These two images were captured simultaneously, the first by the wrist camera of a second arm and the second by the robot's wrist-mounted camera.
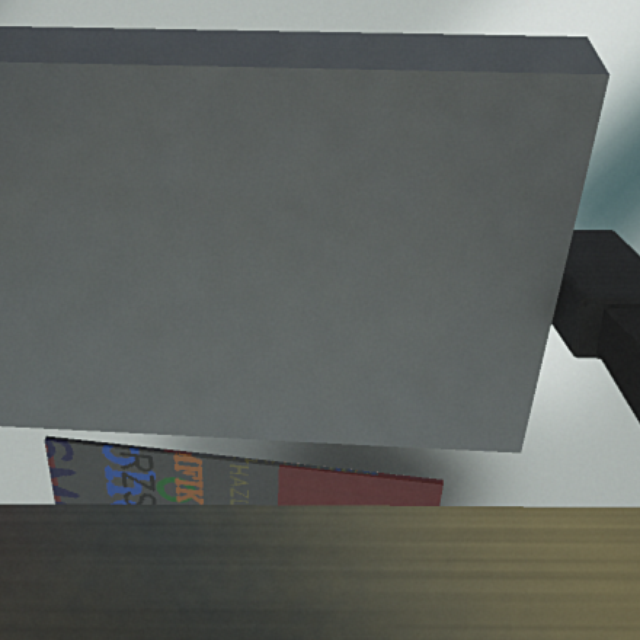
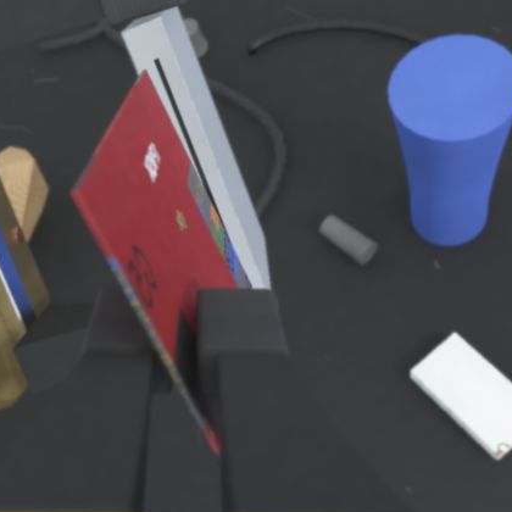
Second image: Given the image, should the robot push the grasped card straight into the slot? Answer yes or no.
No. Twist the grasped card 4° clockwise, as seen from its rear end. Then guide it straight in.

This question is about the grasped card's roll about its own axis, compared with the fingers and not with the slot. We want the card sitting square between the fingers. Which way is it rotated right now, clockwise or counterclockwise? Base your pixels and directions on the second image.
Right now it's rotated counterclockwise, by 27°.

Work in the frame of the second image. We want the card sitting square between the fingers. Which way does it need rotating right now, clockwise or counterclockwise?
It needs rotating clockwise, by 27°.

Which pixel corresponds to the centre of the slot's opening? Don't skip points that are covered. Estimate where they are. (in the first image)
(238, 412)

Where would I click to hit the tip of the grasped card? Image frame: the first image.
(238, 458)

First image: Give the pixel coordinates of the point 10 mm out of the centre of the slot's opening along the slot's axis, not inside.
(238, 465)

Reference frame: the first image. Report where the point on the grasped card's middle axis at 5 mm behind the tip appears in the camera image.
(238, 483)

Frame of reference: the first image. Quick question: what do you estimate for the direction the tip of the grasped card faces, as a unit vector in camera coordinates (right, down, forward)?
[-0.02, -0.82, -0.57]

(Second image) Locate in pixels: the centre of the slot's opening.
(200, 172)

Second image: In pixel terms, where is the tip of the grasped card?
(199, 183)

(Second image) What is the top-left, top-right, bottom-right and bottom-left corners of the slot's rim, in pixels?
(155, 64), (160, 62), (242, 270), (237, 272)

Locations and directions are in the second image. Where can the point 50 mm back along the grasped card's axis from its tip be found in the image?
(191, 271)

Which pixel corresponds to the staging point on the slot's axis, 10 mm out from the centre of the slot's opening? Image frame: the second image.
(199, 185)

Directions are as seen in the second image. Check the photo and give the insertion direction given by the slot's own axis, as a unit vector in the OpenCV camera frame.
[0.06, -0.40, 0.92]

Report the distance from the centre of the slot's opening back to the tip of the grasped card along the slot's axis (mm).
8.7 mm

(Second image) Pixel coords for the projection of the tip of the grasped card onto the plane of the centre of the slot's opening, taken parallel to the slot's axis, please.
(201, 172)

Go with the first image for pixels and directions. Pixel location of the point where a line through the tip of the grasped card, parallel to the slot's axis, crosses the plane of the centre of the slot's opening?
(238, 411)
